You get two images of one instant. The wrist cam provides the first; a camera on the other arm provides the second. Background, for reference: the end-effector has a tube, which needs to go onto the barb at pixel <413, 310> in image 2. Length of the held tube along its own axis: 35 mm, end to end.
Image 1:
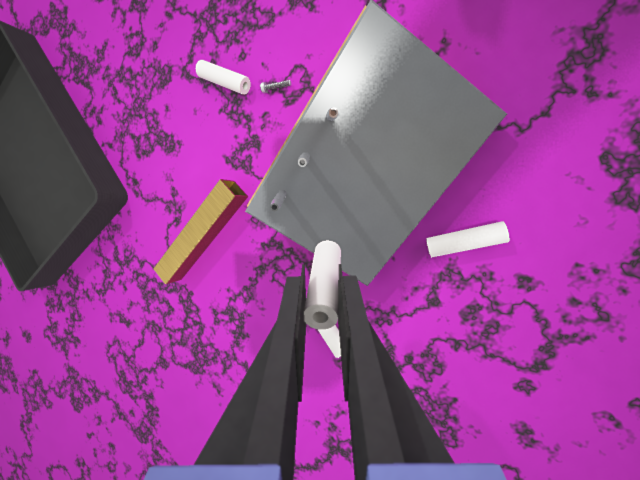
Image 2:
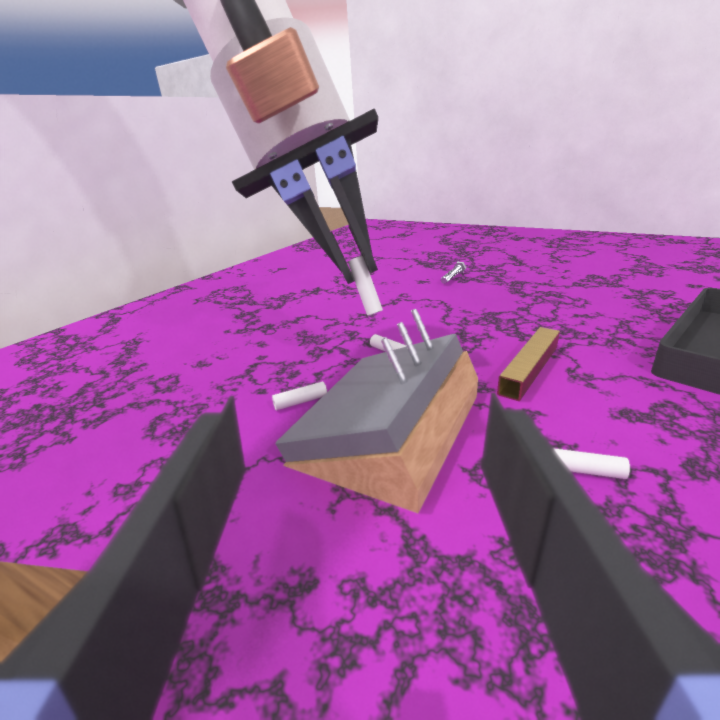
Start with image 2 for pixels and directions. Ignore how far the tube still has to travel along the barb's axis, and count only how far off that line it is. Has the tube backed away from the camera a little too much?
Yes

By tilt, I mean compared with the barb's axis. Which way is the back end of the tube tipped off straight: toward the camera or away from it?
The back end is tipped away from the camera.

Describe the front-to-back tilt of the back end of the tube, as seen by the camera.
Leaning away from the camera

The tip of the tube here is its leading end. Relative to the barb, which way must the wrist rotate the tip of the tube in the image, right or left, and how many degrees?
Right, 5 degrees

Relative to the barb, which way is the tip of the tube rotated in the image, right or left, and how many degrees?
Left, 5 degrees

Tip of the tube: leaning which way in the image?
Left

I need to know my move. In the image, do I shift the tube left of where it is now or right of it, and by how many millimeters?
Right of it, 21.4 mm

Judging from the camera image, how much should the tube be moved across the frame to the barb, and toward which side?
21.4 mm toward the right

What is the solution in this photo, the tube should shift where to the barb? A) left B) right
B
